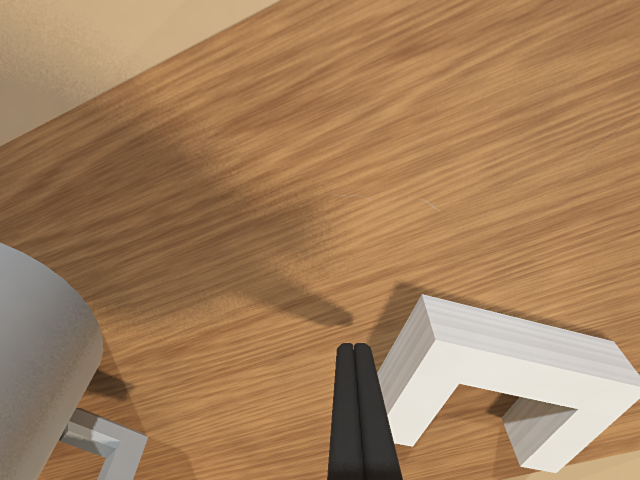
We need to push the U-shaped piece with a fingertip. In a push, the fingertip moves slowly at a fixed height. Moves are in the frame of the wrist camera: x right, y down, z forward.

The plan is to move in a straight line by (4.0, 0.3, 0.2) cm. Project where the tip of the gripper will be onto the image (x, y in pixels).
(467, 354)

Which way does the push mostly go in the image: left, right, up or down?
right

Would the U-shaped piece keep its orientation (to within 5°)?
No.

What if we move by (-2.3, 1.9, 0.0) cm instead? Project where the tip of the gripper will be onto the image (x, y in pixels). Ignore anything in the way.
(286, 401)
